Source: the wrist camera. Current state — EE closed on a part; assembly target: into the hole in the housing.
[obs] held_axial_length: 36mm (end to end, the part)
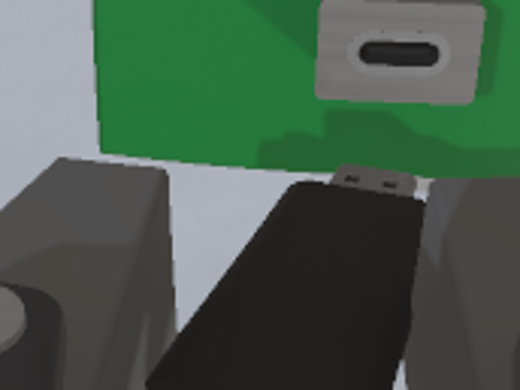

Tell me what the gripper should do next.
Tilt the part's back end 13.7° to the right and 7.2° away from the viewer, pivoting on its tip. Move the part 4.1 mm to the right and 10.2 mm toward the viewer. Then guide it straight in.
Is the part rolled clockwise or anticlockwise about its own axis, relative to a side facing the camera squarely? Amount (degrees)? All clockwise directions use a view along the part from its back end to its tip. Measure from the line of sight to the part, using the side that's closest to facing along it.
16.6° anticlockwise
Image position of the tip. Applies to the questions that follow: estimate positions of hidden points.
[376, 178]
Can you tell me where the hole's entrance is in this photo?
[399, 53]
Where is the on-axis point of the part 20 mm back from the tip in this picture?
[322, 290]
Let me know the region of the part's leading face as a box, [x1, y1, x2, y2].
[337, 162, 417, 193]
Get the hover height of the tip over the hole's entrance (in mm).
7.2
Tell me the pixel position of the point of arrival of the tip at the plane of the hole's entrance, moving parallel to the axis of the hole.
[373, 143]
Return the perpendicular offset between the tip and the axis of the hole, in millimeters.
10.9
